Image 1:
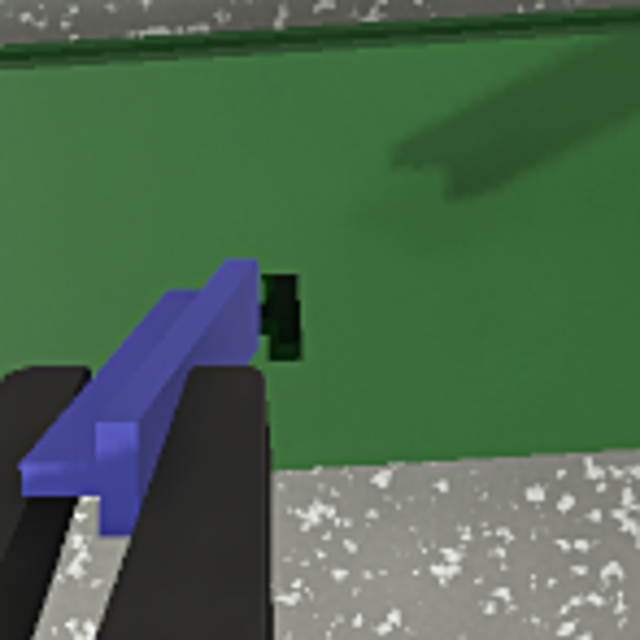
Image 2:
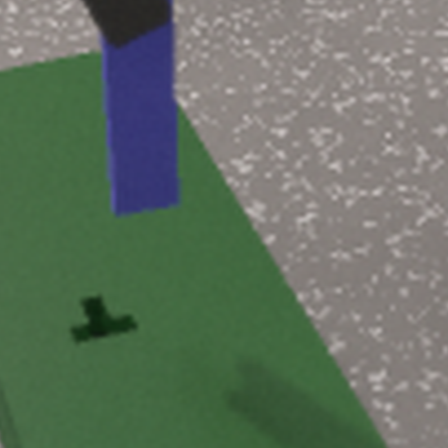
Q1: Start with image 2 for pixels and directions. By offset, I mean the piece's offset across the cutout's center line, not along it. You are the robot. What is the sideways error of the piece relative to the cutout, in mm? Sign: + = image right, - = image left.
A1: +5.7 mm

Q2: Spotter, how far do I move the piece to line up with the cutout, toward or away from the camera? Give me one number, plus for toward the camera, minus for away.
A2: +1.5 mm

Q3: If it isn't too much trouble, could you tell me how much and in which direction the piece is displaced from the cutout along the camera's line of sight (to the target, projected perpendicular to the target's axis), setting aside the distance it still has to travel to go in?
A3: 1.5 mm away from the camera
